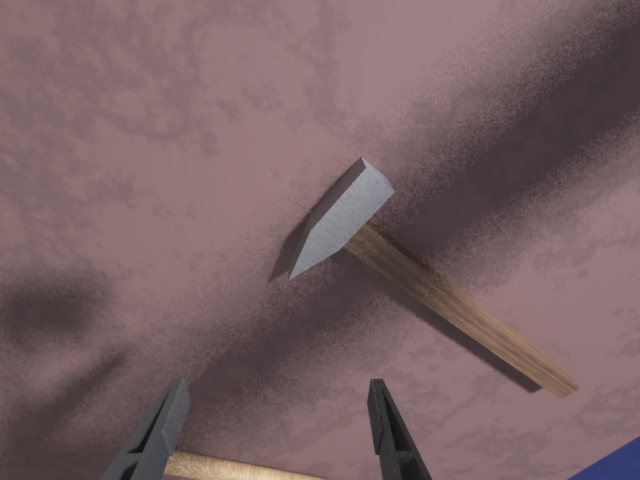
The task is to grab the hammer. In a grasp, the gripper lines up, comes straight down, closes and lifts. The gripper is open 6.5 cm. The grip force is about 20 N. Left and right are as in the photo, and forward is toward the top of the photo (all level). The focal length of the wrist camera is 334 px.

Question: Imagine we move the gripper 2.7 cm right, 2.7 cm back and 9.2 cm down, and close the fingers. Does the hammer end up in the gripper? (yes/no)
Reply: no
